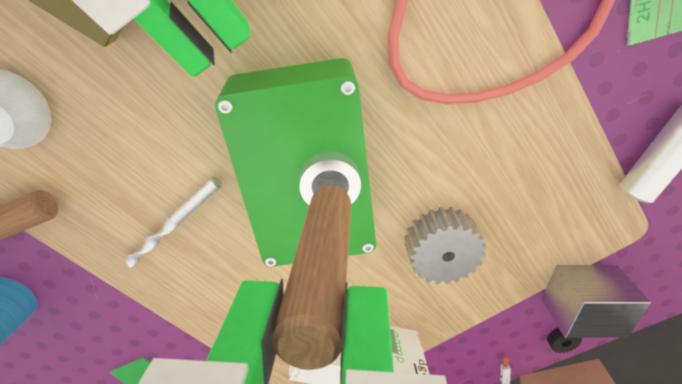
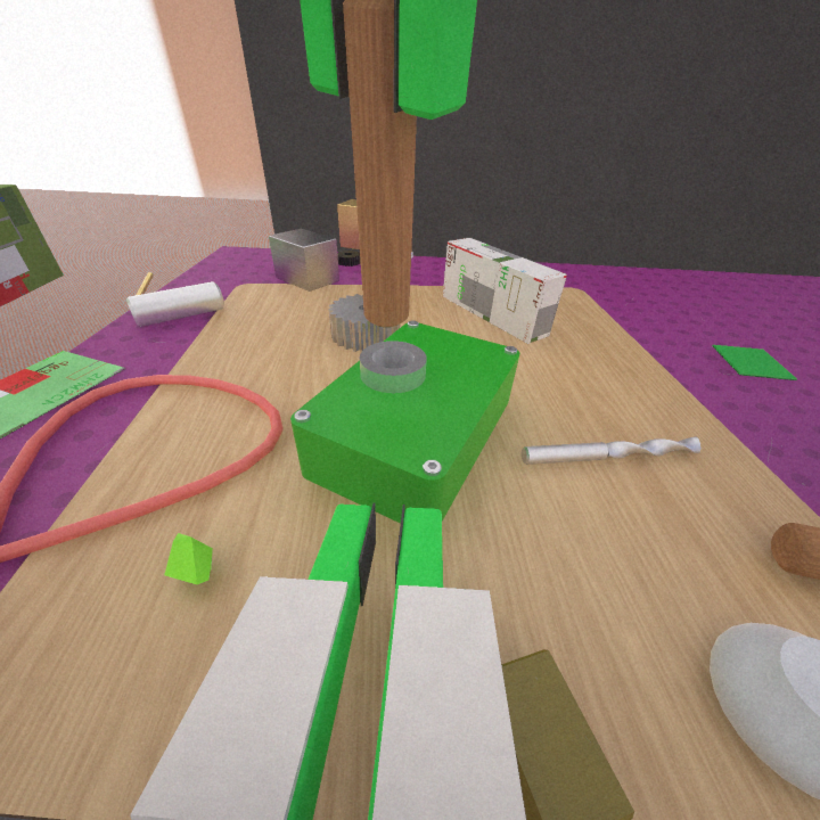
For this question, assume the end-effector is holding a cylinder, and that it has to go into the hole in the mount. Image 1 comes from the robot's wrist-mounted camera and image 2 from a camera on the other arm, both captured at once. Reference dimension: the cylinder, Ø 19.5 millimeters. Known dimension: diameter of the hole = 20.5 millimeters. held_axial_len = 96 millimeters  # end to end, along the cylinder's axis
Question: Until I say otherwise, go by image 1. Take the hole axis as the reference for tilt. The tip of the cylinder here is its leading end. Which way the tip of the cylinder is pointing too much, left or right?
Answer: It points too much to the right.

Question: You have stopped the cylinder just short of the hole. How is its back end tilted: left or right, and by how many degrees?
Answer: Left, 6.1°

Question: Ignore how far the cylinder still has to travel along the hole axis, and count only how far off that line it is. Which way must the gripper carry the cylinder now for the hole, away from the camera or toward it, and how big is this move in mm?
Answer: Away from the camera, 5.8 mm.

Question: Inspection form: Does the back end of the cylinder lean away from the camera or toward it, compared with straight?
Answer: The back end leans 9.8° toward the camera.
